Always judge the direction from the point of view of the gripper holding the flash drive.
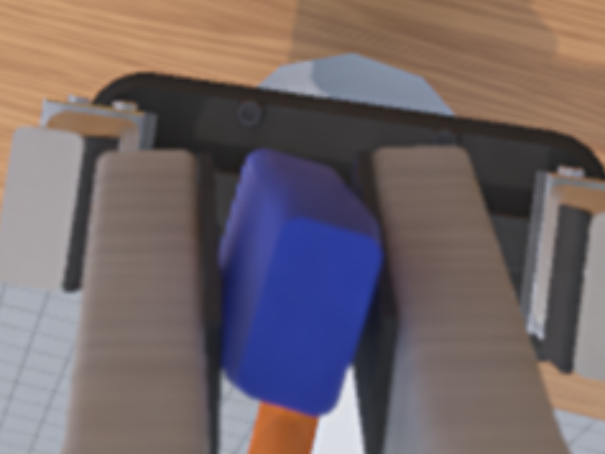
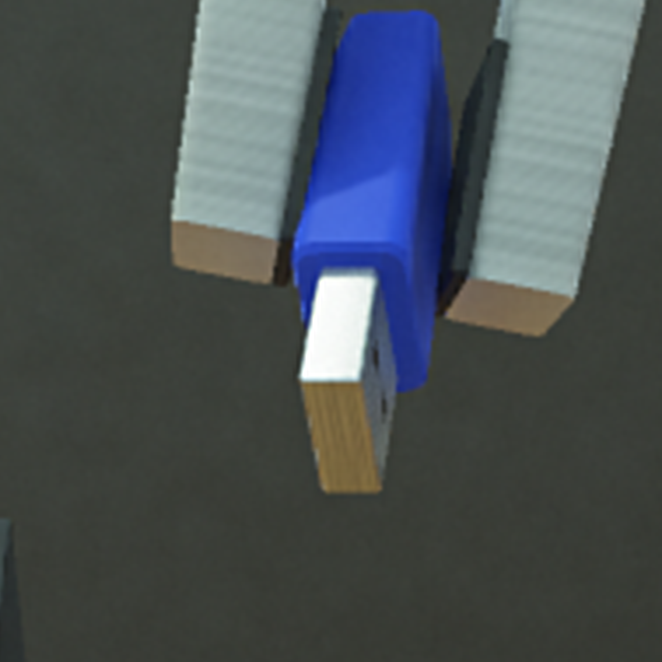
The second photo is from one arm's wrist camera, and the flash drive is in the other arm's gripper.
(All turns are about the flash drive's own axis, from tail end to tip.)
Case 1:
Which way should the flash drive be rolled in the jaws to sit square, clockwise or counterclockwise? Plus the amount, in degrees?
Counterclockwise, 17°
